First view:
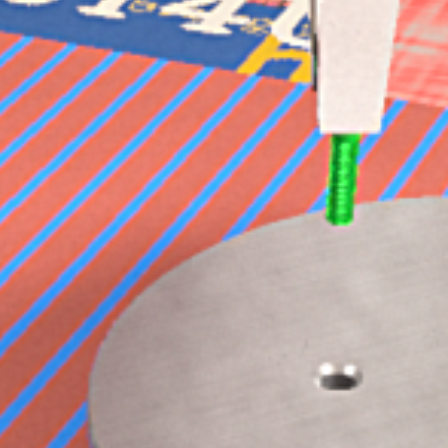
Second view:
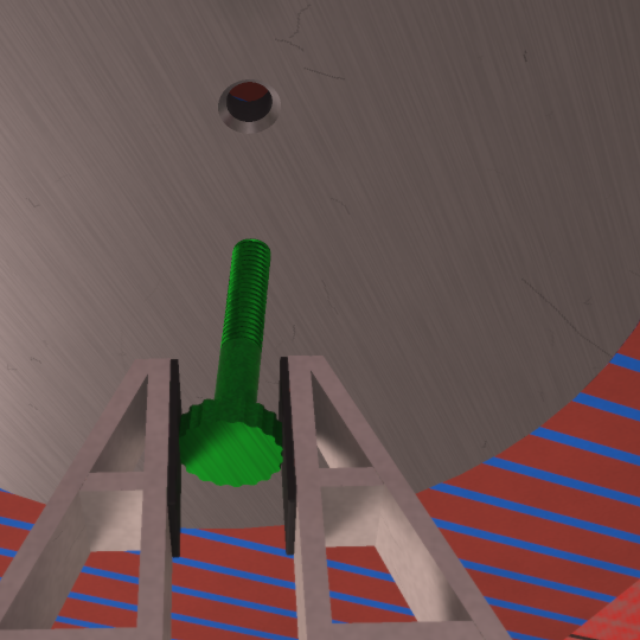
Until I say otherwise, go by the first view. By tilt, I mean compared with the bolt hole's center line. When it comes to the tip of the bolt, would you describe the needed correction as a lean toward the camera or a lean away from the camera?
Toward
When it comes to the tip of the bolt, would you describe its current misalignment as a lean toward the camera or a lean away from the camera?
Away
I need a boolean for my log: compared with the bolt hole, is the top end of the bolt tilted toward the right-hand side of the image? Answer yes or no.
yes
